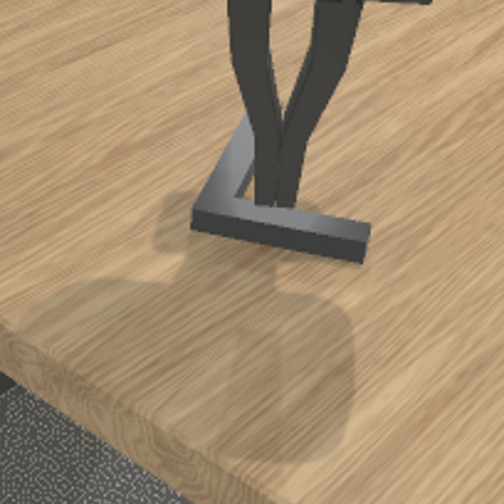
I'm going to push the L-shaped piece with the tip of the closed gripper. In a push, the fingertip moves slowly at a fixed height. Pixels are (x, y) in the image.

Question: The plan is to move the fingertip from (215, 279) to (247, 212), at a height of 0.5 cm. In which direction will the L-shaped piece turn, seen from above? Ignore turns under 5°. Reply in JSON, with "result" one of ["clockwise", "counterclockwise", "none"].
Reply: {"result": "none"}
